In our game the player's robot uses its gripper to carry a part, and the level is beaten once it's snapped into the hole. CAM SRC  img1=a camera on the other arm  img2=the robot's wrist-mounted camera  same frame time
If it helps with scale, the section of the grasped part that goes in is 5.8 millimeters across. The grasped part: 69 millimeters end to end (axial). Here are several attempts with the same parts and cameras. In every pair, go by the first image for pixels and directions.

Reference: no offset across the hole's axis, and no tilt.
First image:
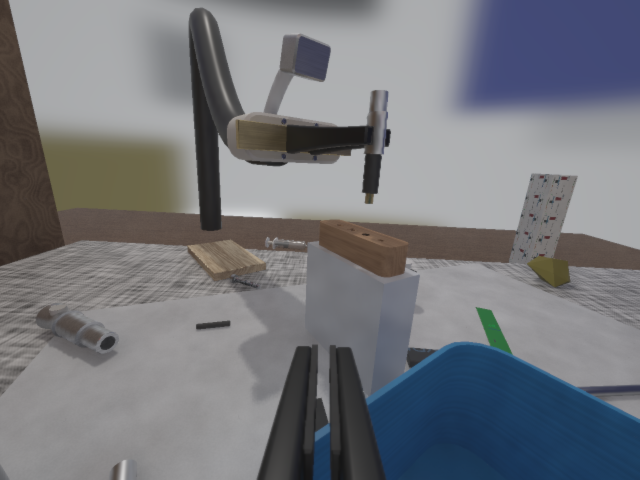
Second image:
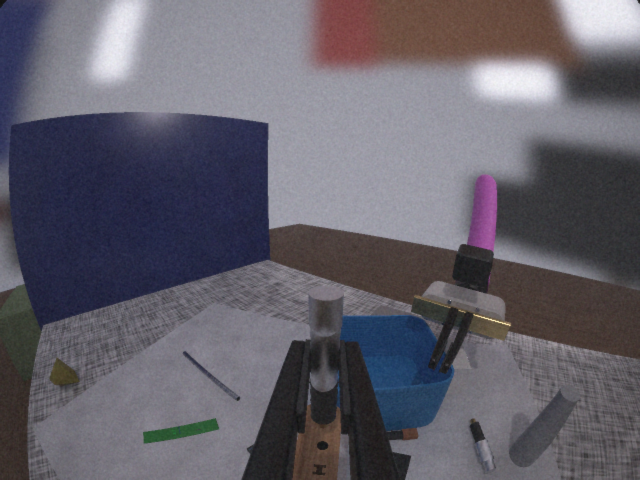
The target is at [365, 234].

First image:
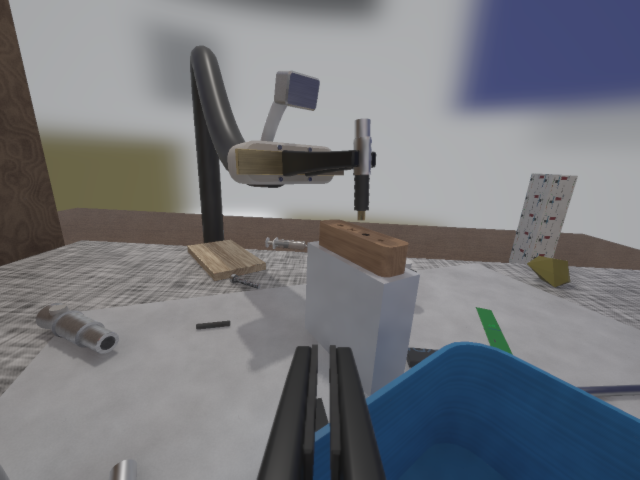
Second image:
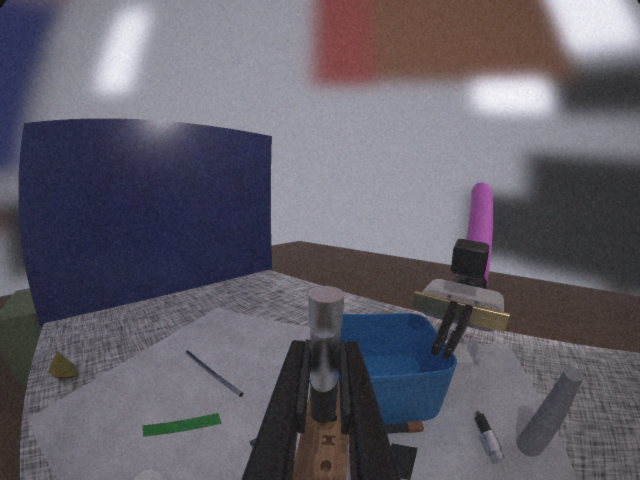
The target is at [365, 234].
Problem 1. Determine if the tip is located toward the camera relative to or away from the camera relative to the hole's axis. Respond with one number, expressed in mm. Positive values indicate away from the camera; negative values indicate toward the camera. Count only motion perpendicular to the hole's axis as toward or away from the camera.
9.8
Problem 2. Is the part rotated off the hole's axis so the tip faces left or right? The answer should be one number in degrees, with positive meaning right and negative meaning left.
4.4
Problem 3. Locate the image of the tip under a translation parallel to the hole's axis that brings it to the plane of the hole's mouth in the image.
[360, 230]
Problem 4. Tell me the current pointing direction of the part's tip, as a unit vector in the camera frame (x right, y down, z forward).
[0.02, 0.98, 0.20]

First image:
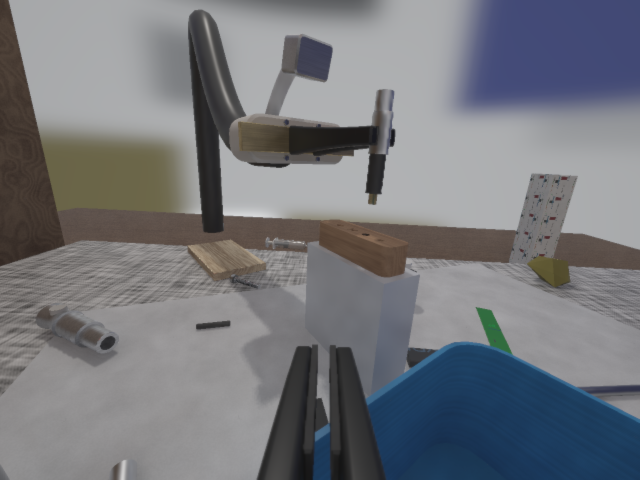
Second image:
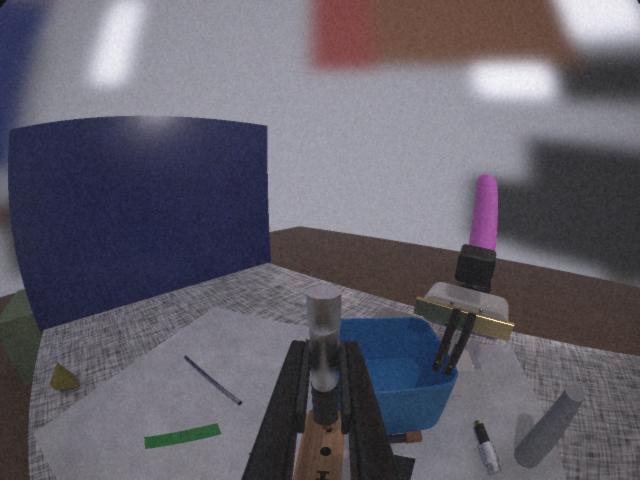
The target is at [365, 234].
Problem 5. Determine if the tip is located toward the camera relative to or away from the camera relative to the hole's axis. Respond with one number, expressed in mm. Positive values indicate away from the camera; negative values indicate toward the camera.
-1.7
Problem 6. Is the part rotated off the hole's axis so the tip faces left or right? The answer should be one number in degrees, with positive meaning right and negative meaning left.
-1.0
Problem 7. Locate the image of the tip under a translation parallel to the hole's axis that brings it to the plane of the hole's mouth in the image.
[368, 235]
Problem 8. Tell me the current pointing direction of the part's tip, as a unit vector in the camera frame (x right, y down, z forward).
[-0.06, 0.96, 0.28]

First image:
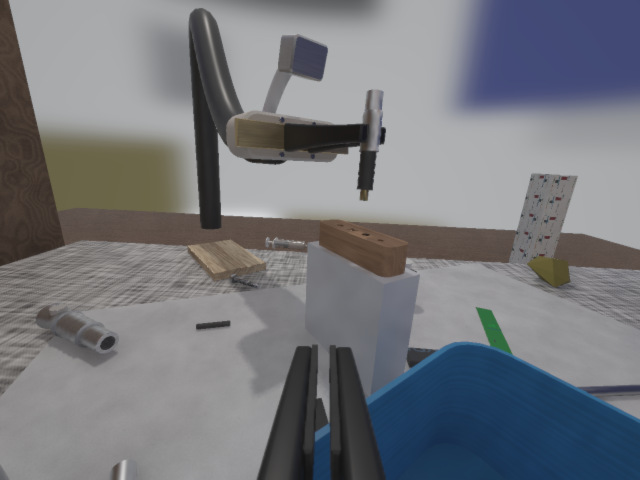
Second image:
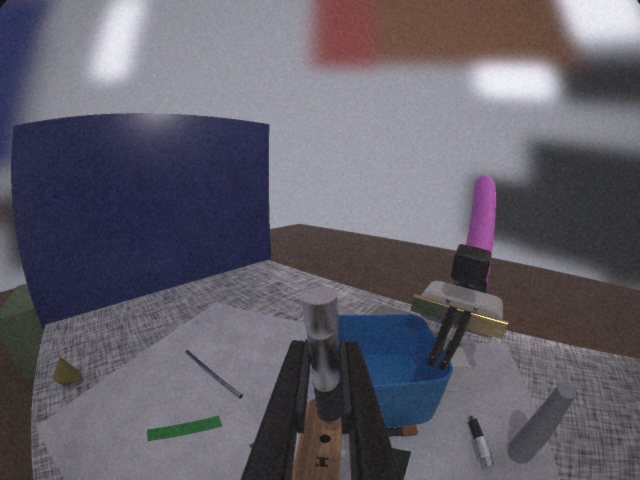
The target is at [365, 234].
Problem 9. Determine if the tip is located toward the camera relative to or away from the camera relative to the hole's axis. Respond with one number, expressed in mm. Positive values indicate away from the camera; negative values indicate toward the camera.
0.7
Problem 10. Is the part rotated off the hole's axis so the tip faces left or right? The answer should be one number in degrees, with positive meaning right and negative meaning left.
-0.8
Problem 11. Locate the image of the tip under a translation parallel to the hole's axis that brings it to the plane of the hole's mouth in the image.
[360, 233]
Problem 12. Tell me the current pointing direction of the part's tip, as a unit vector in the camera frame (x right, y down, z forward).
[-0.08, 0.98, 0.19]
